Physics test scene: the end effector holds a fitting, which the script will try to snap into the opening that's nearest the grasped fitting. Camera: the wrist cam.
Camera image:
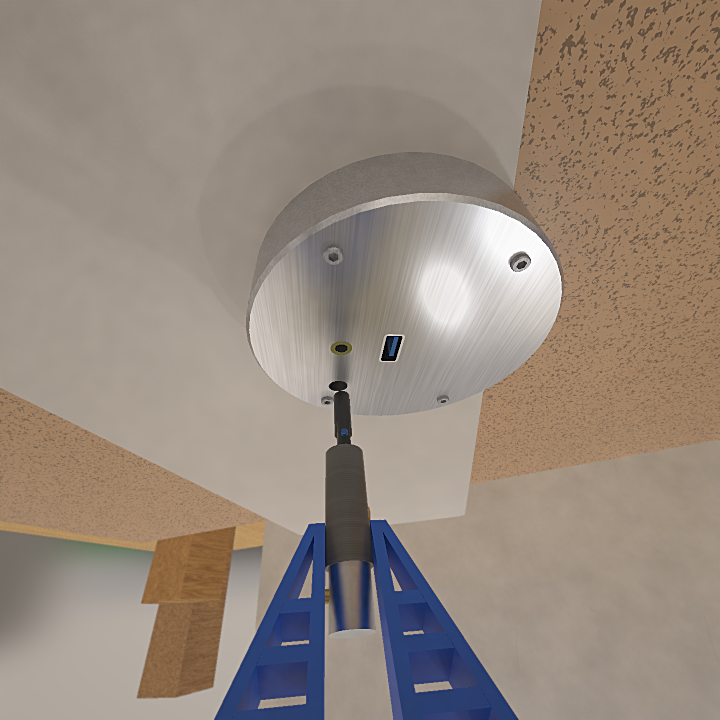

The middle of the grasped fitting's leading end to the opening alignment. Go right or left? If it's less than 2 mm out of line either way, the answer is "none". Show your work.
Tip at (341, 395), opening at (338, 386)
Gap along the axis ≈ 3.2 mm
Pushed straight in, it lands at (341, 388)
Its miss has a component of 3.1 px right
Scale that way ≈ 2.71 px/mm
Offset = 3.1 / 2.71 = 1.1 mm
Answer: none
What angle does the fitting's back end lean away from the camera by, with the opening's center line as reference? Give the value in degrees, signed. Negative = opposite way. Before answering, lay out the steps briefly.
If it were straight, the fitting would be seen about 59° from end-on
It's seen about 49° from end-on
Its back end leans 59 - 49 = 10° towards the camera, so its tip points away from the camera
Answer: -10
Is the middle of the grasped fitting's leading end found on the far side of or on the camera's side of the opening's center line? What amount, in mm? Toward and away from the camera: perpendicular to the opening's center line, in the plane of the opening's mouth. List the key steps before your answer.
Tip at (341, 395), opening at (338, 386)
Gap along the axis ≈ 3.2 mm
Pushed straight in, it lands at (341, 388)
Its miss has a component of 2.5 px away from the camera
Scale that way ≈ 1.47 px/mm
Offset = 2.5 / 1.47 = 1.7 mm
Answer: Far side, 1.7 mm
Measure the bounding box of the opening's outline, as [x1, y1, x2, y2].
[329, 381, 347, 390]
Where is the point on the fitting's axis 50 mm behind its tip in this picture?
(348, 542)
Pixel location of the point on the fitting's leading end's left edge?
(333, 396)
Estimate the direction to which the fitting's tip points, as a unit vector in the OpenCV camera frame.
[-0.07, -0.68, 0.73]
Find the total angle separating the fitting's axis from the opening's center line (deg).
10°
